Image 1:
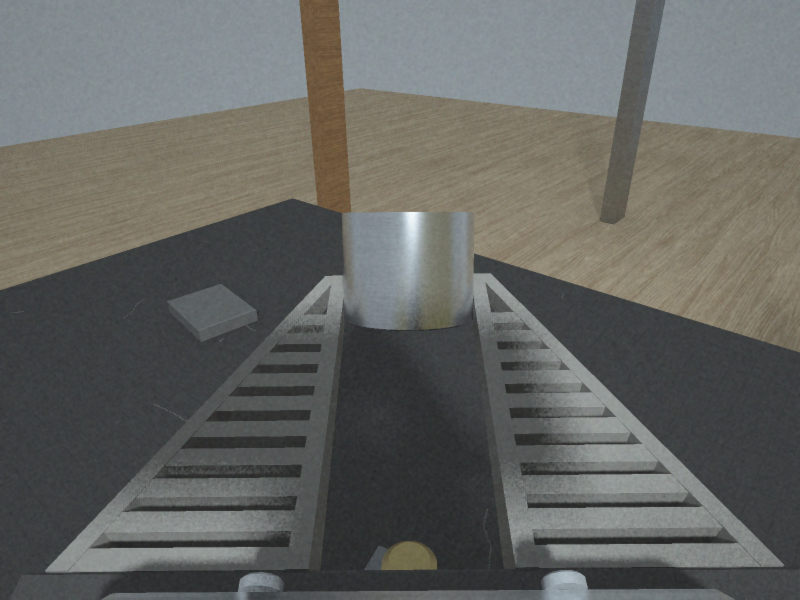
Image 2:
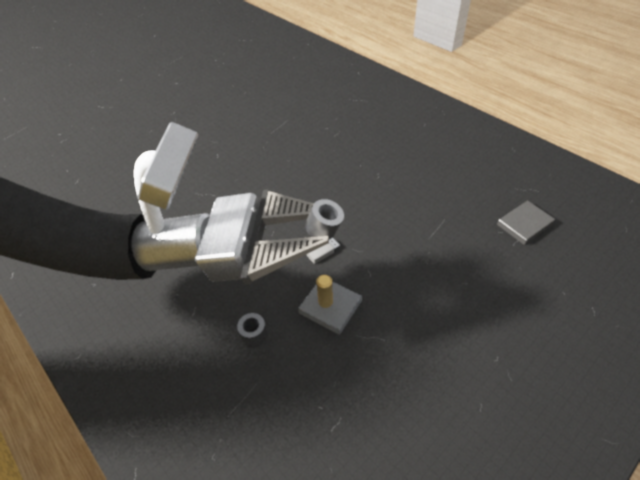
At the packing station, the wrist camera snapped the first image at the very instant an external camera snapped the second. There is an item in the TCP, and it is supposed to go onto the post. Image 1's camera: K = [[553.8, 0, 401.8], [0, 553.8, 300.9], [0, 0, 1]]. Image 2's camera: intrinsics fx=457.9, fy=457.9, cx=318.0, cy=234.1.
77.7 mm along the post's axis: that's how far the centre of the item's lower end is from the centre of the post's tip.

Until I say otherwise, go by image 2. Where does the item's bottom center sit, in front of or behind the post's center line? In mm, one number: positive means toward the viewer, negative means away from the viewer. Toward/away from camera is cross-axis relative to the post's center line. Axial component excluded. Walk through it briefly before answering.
Image 2: bottom at [320, 228], post at [324, 280]
Image 1: bottom at [408, 318], post at [409, 559]
Let g be the gap along the axis, d the offset away from image 2's camera, and s the offset to the right in image 2
s ≈ -0.3 mm
In image 2 it looks 43.8 mm out along the axis: 0.57 g + 0.82 d = 43.8
In image 1 it looks 0.4 mm across the axis (right is positive): -0.99 d - 0.15 s = 0.4
Solving: g = 77.4 mm, d = -0.4 mm
So: 0.4
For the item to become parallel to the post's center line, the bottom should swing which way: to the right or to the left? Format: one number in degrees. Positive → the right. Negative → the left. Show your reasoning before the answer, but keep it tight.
Bottom at [320, 228]
20 mm back along its center line: [327, 213]
If it were straight, that would be at [319, 212]
The difference has a component of 8.3 px to the right
At about 1.23 px/mm, that's 8.3 / 1.23 = 6.7 mm
Its back end leans asin(6.7 / 20) = 20° that way, so its bottom points to the left
So: 20
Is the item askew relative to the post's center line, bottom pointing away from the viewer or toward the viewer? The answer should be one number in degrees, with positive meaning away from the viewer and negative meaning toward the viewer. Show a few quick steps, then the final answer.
Bottom at [320, 228]
20 mm back along its center line: [327, 213]
If it were straight, that would be at [319, 212]
The difference has a component of 1.0 px toward the viewer
At about 0.9 px/mm, that's 1.0 / 0.9 = 1.1 mm
Its back end leans asin(1.1 / 20) = 3° that way, so its bottom points away from the viewer
So: 3
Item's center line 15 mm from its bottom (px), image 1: [408, 246]
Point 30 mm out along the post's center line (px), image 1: [408, 481]
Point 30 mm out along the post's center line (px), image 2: [322, 261]
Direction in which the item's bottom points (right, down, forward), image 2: [-0.29, 0.58, 0.76]
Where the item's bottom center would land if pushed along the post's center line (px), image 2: [323, 280]
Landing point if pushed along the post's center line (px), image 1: [410, 560]
